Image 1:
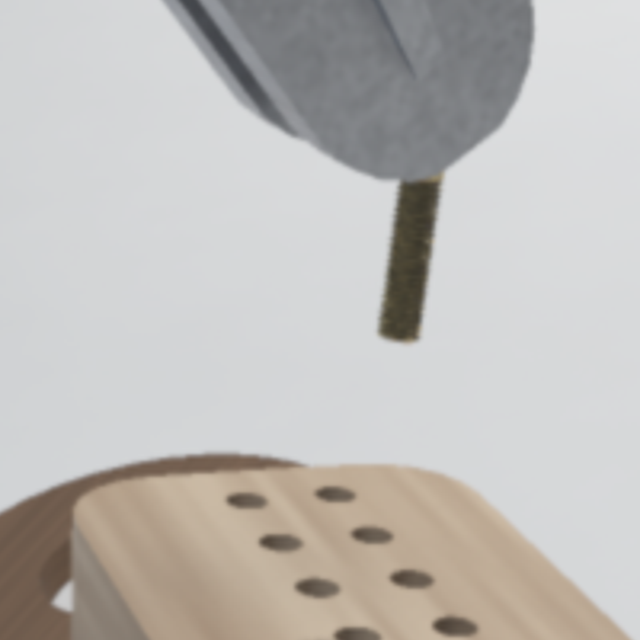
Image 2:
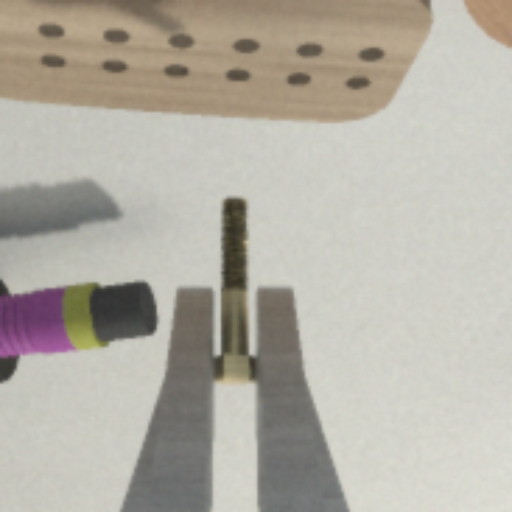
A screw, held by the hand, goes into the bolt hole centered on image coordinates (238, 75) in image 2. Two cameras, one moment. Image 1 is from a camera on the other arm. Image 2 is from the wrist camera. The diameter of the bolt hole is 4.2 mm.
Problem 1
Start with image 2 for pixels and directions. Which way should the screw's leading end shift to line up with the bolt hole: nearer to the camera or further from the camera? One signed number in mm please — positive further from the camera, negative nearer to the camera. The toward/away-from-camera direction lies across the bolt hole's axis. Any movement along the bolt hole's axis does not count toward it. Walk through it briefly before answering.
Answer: Image 2: leading end at (234, 200), bolt hole at (238, 75)
Image 1: leading end at (398, 336), bolt hole at (411, 579)
Let g be the gap along the axis, d the offset away from image 2's camera, and s the offset to the right in image 2
s ≈ -0.5 mm
In image 2 it looks 18.8 mm out along the axis: 0.86 g + 0.5 d = 18.8
In image 1 it looks -3.1 mm across the axis (right is positive): 0.85 d - 0.53 s = -3.1
Solving: g = 24.2 mm, d = -4.0 mm
Final answer: 4.0

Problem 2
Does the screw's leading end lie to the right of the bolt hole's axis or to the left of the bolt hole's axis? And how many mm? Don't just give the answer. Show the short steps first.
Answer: Leading end at (234, 200), bolt hole at (238, 75)
Gap along the axis ≈ 24.1 mm
Pushed straight in, it lands at (234, 63)
Its miss has a component of 3.2 px to the left
Scale that way ≈ 6.1 px/mm
Offset = 3.2 / 6.1 = 0.5 mm
Final answer: left, 0.5 mm

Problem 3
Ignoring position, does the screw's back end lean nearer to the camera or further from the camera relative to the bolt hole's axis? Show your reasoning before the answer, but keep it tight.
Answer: If it were straight, the screw would be seen about 67° from end-on
It's seen about 71° from end-on
Its back end leans 71 - 67 = 4° further from the camera, so its leading end points nearer to the camera
Final answer: further
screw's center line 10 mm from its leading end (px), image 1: (414, 223)
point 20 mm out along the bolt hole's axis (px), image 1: (430, 375)
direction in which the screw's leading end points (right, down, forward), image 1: [-0.18, 0.90, 0.40]
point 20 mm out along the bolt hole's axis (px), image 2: (238, 186)
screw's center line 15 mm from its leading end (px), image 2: (234, 297)
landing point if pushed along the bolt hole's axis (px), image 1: (377, 587)

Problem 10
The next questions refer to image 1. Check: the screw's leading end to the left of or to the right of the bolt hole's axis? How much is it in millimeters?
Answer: left, 3.1 mm

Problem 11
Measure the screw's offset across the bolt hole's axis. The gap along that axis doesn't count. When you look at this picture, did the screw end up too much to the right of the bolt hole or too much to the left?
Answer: left
